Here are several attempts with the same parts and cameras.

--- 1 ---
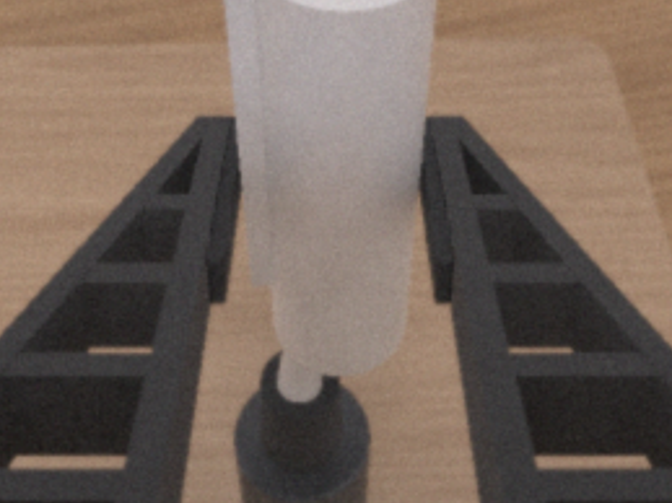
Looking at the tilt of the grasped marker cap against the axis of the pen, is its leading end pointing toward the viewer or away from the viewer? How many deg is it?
0°
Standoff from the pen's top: 6.2 mm

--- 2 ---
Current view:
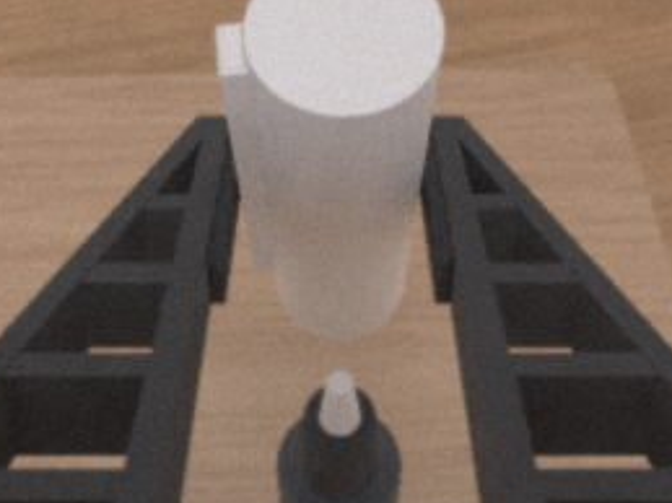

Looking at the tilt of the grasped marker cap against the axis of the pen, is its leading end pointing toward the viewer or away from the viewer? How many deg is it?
14° away
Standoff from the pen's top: 21.8 mm

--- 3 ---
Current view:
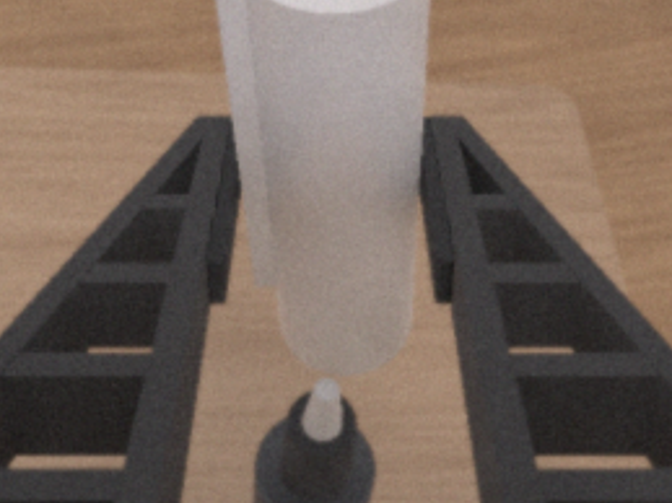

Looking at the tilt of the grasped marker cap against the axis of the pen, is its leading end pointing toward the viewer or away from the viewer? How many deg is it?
1° away
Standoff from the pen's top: 27.9 mm

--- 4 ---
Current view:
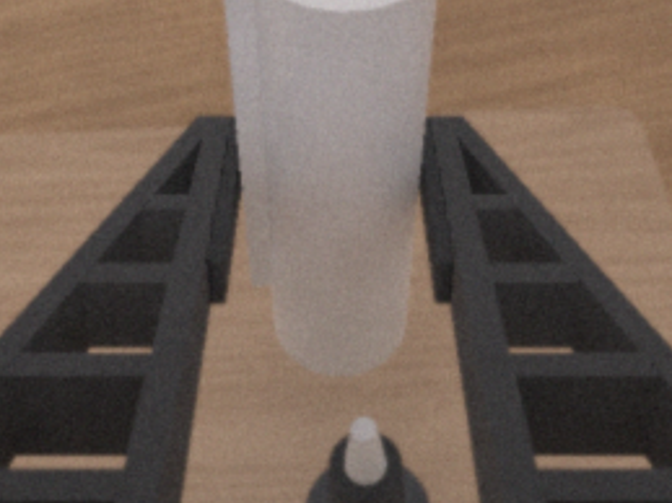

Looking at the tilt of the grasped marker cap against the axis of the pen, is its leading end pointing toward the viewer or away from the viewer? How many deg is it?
3° away
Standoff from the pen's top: 25.5 mm

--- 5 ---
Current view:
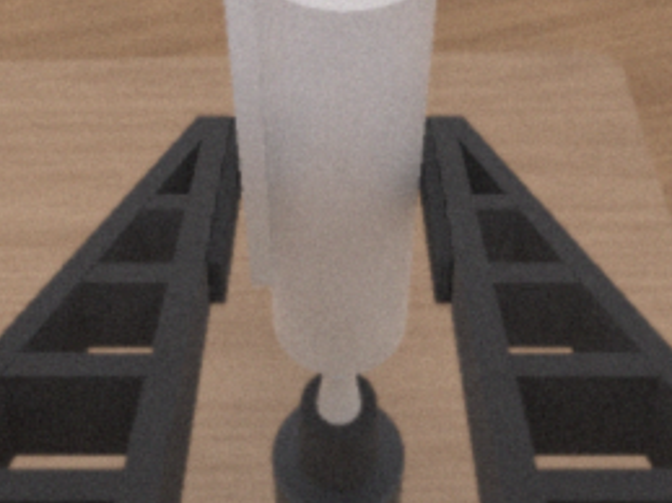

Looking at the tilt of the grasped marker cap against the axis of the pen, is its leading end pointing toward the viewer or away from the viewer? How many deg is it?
0°
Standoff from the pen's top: 11.9 mm

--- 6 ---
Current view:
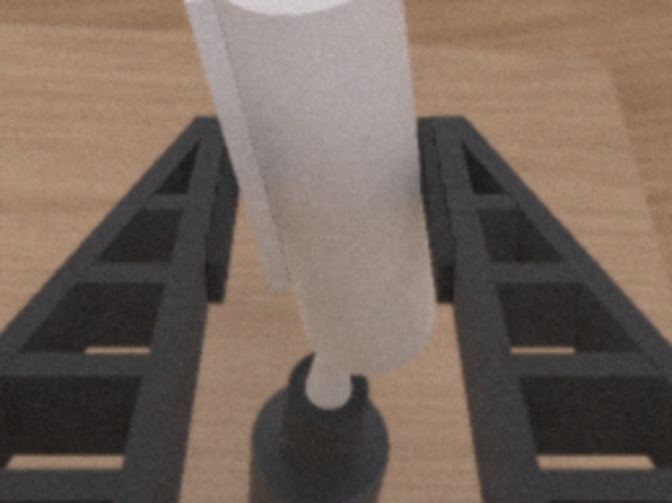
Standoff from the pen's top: 4.5 mm

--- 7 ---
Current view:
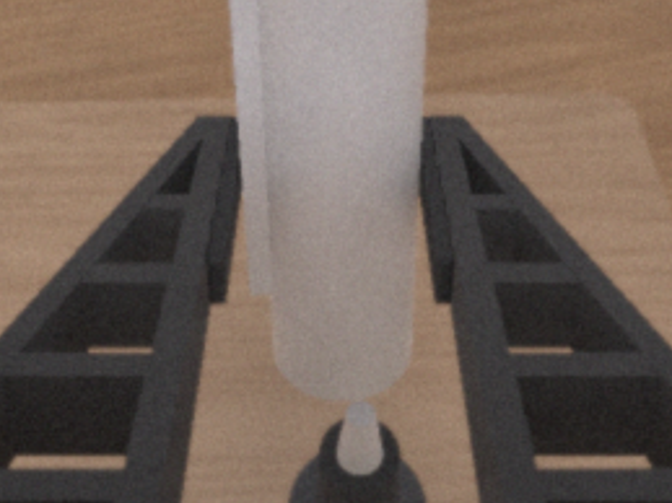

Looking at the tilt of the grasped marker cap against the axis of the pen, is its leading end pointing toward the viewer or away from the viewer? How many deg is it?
10° toward
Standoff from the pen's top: 12.7 mm

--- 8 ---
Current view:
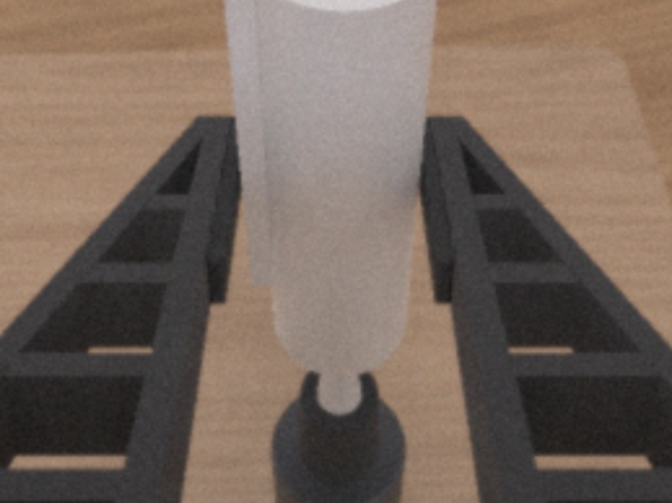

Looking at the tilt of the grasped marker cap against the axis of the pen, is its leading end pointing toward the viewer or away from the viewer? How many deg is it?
0°
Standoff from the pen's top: 9.1 mm
